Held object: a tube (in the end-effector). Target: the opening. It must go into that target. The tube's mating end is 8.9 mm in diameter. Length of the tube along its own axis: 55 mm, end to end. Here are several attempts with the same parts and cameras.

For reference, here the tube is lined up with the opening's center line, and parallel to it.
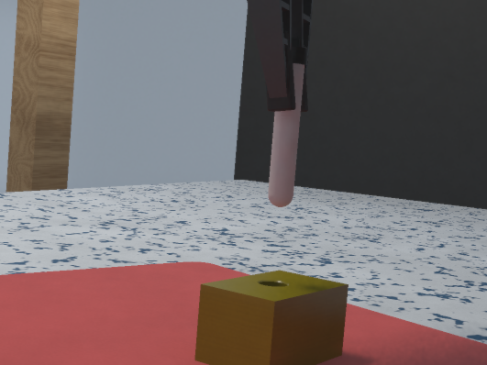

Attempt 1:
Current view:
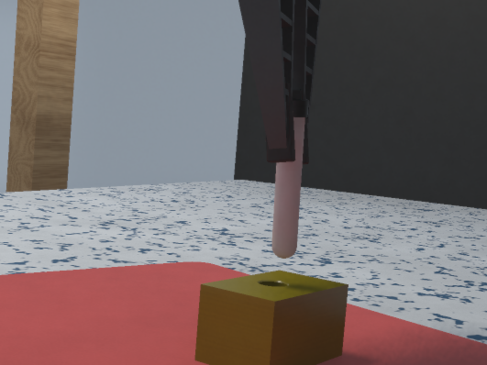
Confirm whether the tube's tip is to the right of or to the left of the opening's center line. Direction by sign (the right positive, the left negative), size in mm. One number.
2.9
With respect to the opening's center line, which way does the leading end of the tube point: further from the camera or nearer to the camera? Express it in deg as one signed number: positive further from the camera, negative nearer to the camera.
4.5
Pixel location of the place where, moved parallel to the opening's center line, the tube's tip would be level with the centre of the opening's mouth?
(281,284)
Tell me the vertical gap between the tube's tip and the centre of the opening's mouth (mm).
9.5

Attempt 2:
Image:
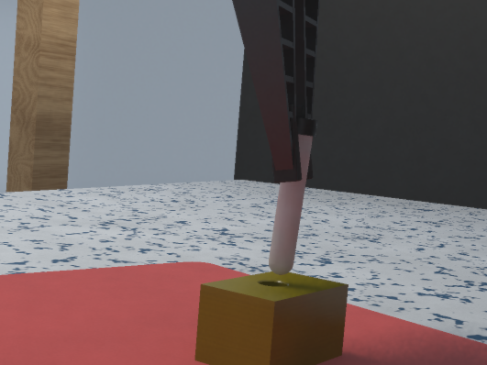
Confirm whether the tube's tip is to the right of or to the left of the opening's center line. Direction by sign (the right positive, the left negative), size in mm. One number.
1.9
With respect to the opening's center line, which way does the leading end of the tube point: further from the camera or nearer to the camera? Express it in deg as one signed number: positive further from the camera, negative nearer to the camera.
0.9
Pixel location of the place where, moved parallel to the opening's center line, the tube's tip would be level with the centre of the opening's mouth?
(278,284)
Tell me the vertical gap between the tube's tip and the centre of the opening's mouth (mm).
3.4

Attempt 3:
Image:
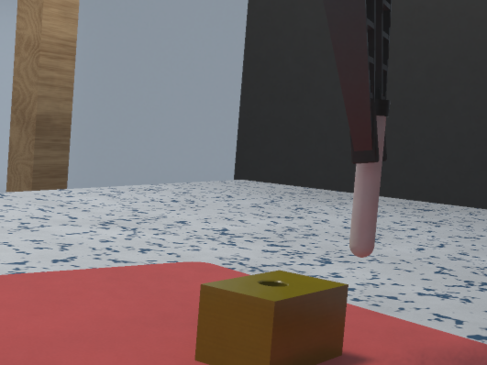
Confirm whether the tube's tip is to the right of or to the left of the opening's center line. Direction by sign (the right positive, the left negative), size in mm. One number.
29.9
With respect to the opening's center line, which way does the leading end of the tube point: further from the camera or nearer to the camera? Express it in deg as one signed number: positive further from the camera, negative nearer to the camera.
0.0
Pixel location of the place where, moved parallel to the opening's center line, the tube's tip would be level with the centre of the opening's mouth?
(357,290)
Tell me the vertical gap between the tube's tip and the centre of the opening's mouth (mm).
11.9

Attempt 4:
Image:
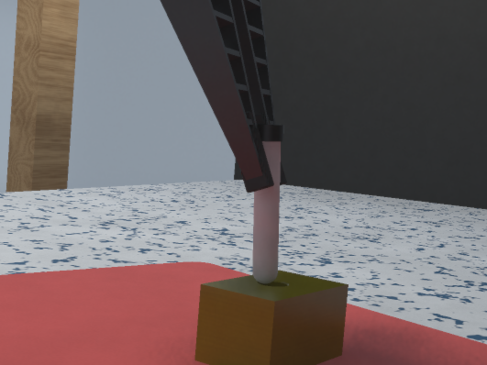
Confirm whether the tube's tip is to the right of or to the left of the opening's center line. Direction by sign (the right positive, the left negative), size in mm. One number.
-2.9
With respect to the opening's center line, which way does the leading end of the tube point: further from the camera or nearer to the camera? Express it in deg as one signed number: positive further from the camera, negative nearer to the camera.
1.2
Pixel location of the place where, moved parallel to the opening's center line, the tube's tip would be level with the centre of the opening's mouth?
(264,283)
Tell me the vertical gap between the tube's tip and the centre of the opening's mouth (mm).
0.2

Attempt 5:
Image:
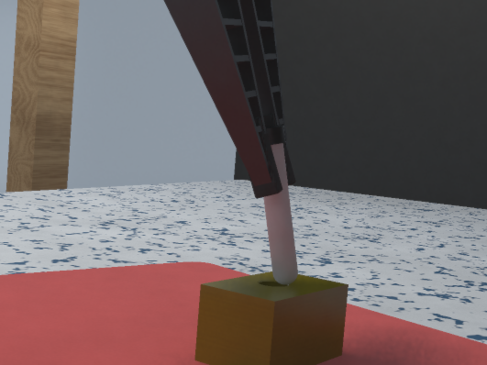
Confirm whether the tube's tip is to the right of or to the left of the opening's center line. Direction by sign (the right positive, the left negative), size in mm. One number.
4.8
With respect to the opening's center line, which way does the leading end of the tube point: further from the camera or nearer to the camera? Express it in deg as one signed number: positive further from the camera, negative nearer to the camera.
4.0
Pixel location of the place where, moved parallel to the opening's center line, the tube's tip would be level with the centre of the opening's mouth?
(286,285)
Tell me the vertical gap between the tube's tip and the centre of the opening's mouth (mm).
0.3

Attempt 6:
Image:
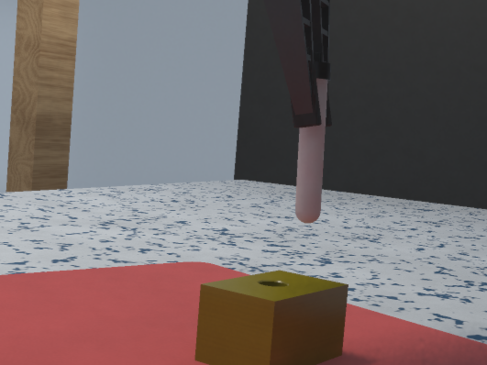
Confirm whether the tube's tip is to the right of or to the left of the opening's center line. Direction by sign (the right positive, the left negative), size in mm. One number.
10.1
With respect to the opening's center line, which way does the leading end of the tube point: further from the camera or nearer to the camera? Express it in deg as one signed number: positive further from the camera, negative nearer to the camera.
-2.2
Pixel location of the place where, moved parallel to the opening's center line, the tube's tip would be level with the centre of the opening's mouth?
(301,287)
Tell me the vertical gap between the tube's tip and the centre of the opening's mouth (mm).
22.6

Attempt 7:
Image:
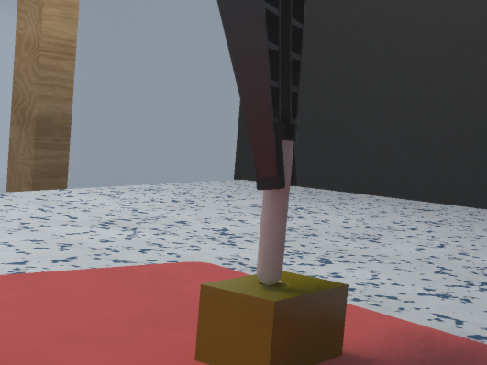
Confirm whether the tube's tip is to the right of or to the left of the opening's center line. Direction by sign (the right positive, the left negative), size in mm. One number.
-1.7
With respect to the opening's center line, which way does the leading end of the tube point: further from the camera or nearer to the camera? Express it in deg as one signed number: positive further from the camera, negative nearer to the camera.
0.0
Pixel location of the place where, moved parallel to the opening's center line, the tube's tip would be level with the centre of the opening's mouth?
(268,287)
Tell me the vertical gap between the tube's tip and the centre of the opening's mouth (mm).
1.0
